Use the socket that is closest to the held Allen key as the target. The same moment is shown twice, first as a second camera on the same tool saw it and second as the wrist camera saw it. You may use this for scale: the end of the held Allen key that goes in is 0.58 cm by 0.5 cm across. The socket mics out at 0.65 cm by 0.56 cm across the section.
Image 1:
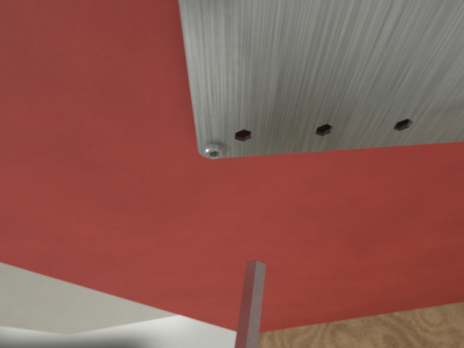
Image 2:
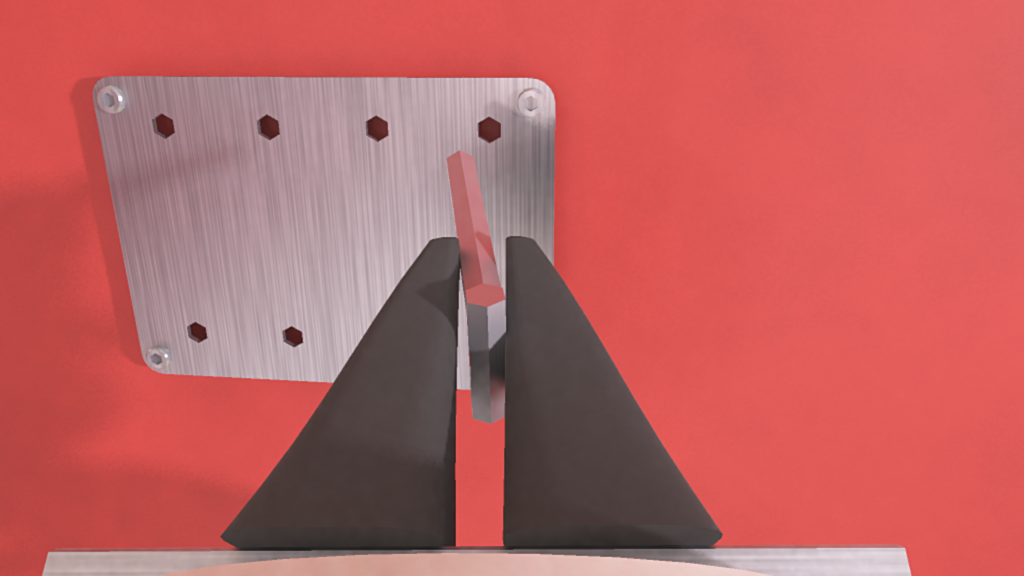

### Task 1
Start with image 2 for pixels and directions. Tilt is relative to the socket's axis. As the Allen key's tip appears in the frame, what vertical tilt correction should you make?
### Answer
Tip tilted down
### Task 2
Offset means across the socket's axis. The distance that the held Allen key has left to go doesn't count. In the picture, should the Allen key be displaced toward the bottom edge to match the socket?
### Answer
Yes
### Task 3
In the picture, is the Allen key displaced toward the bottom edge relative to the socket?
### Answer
No
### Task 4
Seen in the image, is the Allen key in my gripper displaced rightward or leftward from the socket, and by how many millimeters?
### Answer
Rightward, 1.2 mm
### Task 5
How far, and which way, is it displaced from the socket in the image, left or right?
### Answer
1.2 mm right
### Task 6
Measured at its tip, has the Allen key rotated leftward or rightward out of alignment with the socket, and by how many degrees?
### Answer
Leftward, 14°
